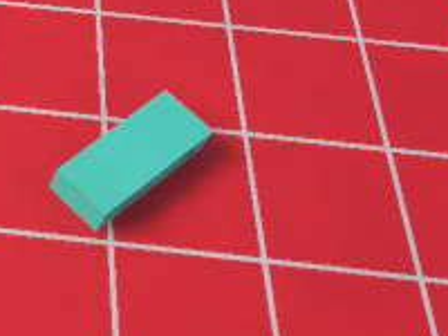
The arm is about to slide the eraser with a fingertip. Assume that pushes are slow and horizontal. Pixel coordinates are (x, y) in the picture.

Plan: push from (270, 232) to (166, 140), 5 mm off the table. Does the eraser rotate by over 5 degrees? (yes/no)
yes
